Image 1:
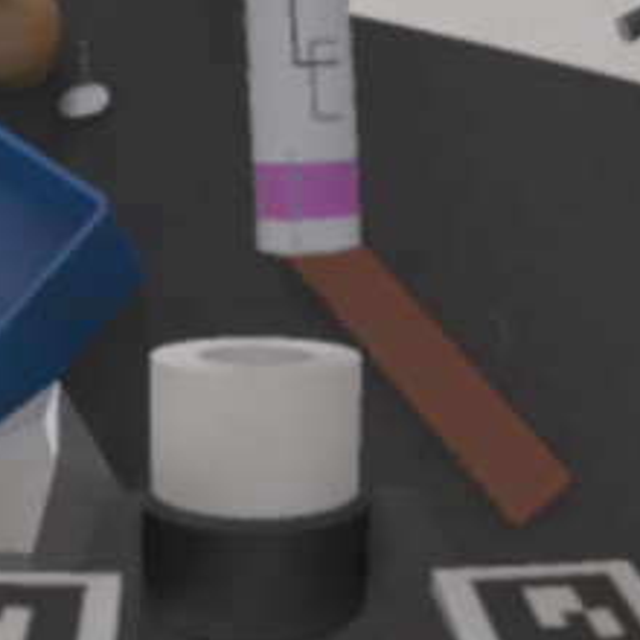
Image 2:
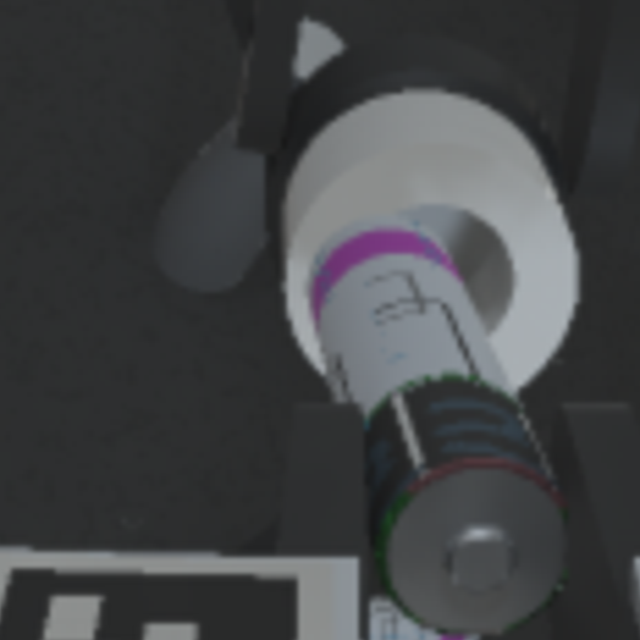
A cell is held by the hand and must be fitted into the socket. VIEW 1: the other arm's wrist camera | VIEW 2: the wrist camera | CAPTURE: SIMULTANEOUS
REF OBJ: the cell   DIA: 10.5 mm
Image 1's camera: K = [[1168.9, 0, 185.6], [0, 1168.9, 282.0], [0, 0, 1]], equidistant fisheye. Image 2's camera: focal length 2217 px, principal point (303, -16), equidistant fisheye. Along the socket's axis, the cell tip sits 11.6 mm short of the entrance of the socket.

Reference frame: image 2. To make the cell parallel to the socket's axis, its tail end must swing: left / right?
left
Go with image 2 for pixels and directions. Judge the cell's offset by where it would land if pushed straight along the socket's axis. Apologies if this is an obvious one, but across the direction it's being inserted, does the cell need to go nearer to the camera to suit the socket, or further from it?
further
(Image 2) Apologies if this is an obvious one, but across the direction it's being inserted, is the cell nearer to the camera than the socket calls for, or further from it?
nearer
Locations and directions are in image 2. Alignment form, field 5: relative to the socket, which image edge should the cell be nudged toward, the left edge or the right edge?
Right edge
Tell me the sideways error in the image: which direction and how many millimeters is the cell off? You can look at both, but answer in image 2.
Left, 3.7 mm
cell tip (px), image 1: (309, 248)
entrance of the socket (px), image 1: (256, 354)
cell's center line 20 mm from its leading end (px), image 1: (299, 53)
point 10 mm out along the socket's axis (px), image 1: (256, 261)
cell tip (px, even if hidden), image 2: (380, 285)
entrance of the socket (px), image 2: (432, 283)
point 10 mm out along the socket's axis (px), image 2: (442, 331)
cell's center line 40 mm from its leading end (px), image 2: (466, 521)
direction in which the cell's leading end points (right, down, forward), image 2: [-0.08, -0.19, 0.98]
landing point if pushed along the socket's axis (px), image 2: (372, 231)
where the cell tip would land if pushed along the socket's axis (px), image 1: (307, 360)
